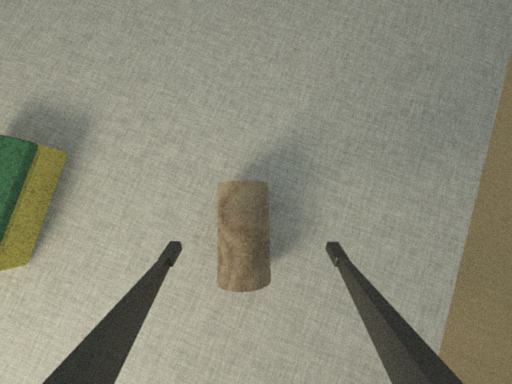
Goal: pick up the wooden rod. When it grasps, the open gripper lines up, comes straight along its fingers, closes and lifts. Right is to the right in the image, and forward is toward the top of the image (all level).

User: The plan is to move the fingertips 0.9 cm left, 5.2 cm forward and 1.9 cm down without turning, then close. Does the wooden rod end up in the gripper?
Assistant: No
